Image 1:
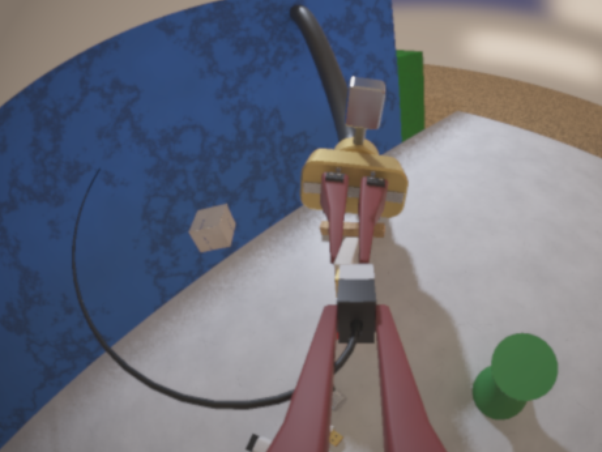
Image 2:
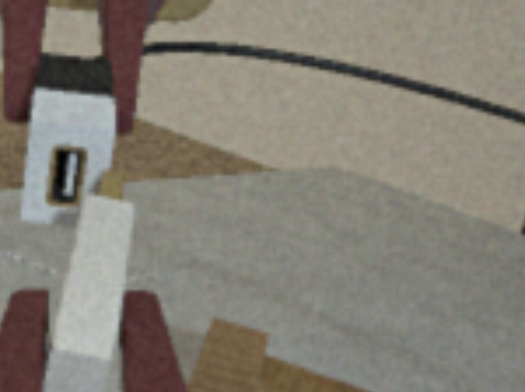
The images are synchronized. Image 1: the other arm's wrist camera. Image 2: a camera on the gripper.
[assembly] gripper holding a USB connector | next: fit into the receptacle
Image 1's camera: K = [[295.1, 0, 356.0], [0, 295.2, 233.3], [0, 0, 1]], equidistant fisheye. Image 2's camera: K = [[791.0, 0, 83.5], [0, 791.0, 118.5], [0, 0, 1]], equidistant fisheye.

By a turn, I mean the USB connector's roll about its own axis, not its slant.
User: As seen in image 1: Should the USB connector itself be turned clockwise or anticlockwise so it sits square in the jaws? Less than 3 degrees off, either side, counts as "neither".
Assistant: Clockwise
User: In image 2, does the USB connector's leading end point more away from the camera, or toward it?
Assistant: Away
